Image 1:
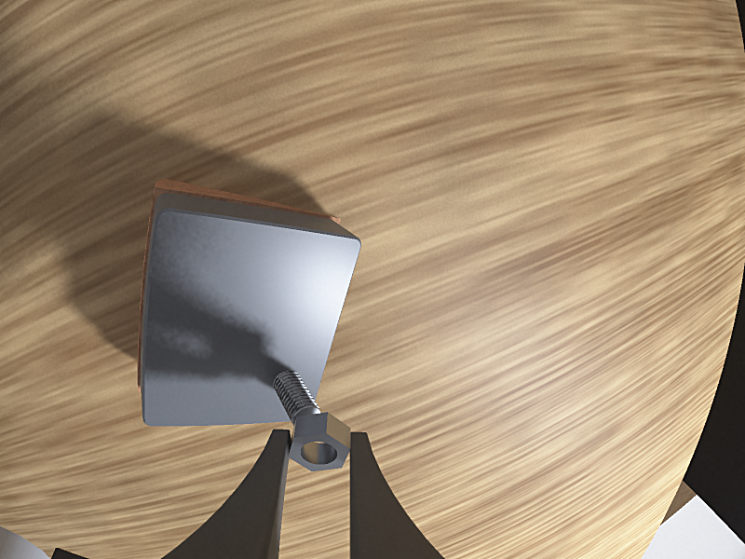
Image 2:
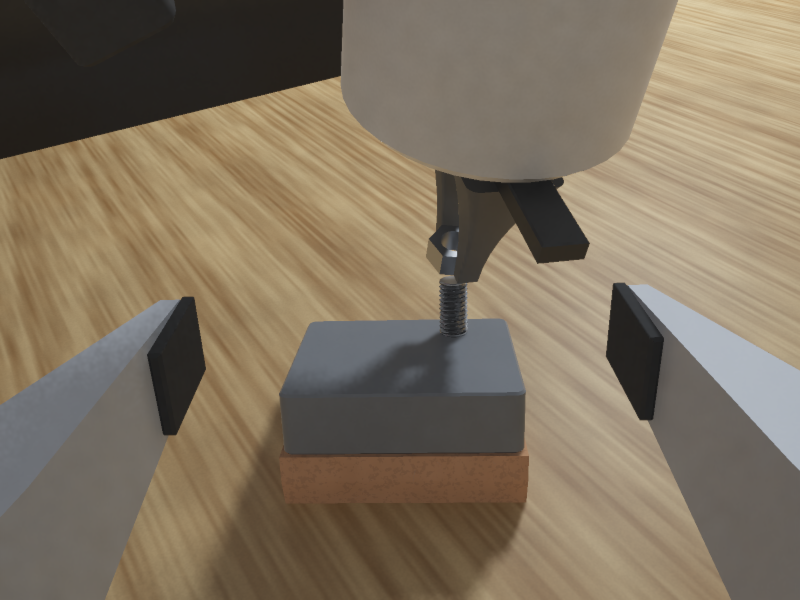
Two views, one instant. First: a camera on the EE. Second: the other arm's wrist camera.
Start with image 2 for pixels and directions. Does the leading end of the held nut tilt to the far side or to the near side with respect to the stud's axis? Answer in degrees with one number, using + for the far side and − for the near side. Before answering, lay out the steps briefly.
If it were straight, the held nut would be seen about 74° from end-on
It's seen about 49° from end-on
Its rear end leans 74 - 49 = 25° to the near side, so its leading end points to the far side
Final answer: +25
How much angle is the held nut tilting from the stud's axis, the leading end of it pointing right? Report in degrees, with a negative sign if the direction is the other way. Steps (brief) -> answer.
Leading end at (452, 260)
10 mm back along its center line: (456, 237)
If it were straight, that would be at (452, 231)
The difference has a component of 4.3 px right
At about 2.99 px/mm, that's 4.3 / 2.99 = 1.4 mm
Its rear end leans asin(1.4 / 10) = 8° that way, so its leading end points left
Final answer: -8
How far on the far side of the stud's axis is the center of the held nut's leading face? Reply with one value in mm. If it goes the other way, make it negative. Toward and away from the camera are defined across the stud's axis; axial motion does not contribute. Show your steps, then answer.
Image 2: leading end at (452, 260), stud at (453, 279)
Image 1: leading end at (320, 431), stud at (307, 418)
Let g be the gap along the axis, d the offset away from image 2's camera, and s the offset to the right in image 2
s ≈ -0.2 mm
In image 2 it looks 6.7 mm out along the axis: 0.95 g + 0.3 d = 6.7
In image 1 it looks 1.4 mm across the axis (right is positive): 0.81 d - 0.58 s = 1.4
Solving: g = 6.6 mm, d = 1.6 mm
Final answer: +1.6
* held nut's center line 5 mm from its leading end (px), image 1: (319, 444)
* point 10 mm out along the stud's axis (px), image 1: (320, 440)
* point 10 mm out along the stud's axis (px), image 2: (453, 251)
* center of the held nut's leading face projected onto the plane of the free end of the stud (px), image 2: (452, 278)
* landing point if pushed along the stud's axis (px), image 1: (311, 417)
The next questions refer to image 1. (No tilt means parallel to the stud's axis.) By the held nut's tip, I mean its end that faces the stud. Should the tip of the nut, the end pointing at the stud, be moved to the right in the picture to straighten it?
No
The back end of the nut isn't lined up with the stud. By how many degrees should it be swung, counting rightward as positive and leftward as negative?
+25°
